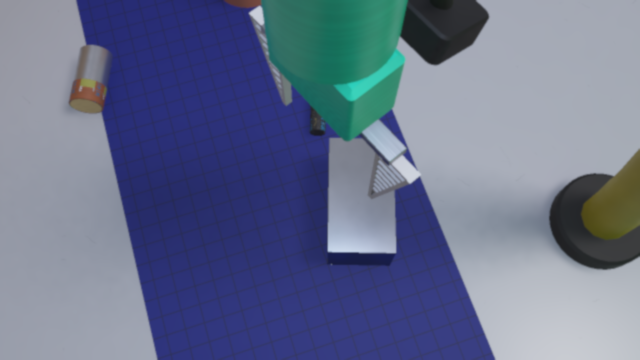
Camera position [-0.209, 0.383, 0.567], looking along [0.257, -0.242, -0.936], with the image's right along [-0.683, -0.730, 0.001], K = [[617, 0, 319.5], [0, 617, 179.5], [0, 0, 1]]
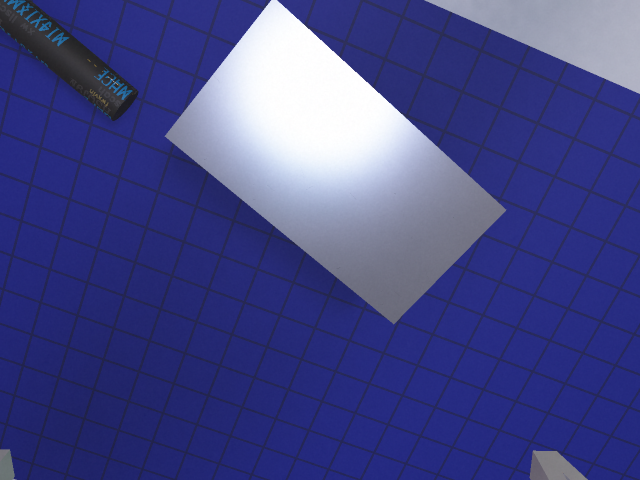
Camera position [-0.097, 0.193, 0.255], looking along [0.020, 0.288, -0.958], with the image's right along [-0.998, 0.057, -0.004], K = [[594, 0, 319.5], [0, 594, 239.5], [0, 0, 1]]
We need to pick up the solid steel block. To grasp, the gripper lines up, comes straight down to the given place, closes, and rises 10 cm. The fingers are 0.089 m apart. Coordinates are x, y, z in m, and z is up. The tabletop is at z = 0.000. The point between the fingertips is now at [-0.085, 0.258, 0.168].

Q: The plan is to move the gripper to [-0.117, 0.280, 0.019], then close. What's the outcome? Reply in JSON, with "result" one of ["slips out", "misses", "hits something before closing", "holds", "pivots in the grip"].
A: {"result": "slips out"}

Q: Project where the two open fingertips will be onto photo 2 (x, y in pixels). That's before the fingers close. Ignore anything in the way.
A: [275, 273] and [486, 274]
